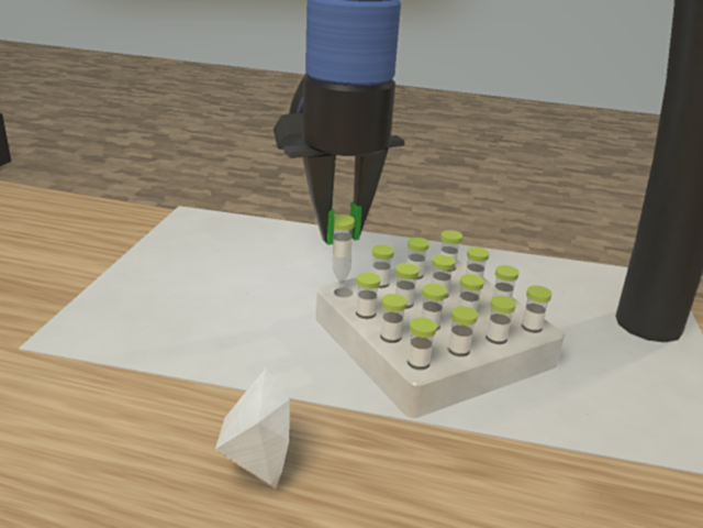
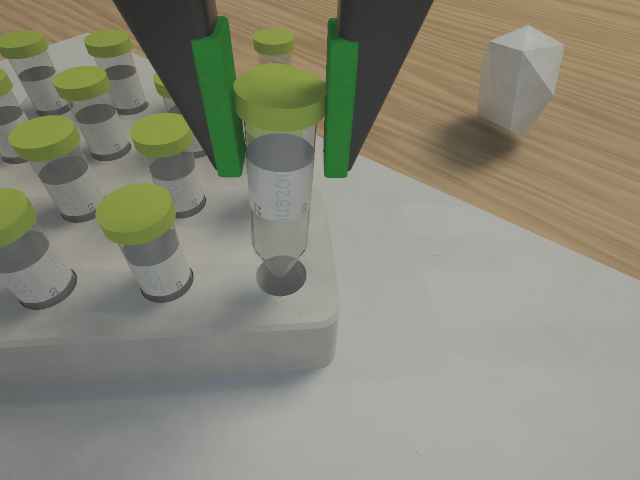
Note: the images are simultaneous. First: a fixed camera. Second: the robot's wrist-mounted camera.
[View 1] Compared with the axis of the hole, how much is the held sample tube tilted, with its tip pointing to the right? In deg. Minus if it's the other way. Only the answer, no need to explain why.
2
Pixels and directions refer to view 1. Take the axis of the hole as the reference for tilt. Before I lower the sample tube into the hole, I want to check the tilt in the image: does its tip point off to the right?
Yes
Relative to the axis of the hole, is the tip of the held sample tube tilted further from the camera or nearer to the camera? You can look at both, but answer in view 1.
further
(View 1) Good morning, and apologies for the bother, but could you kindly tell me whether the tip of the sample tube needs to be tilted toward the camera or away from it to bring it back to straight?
Toward
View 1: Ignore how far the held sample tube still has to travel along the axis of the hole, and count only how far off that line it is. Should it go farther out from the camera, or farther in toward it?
Farther in toward the camera, 4.7 mm.
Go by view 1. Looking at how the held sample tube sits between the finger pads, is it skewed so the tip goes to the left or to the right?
right
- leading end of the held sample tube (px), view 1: [341, 282]
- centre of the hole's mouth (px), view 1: [343, 292]
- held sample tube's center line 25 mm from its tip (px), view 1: [341, 260]
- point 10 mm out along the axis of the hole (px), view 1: [344, 283]
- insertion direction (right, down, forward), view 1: [-0.05, 0.88, 0.47]
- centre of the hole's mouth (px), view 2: [281, 274]
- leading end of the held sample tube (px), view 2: [279, 272]
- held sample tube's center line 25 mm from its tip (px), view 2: [280, 221]
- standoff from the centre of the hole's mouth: 8.5 mm
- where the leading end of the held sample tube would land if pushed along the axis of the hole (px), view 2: [281, 286]
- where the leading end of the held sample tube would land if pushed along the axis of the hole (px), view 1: [340, 290]
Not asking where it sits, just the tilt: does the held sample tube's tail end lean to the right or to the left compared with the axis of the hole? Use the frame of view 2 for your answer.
right
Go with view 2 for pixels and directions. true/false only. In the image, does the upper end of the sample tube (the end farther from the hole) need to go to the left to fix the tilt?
true
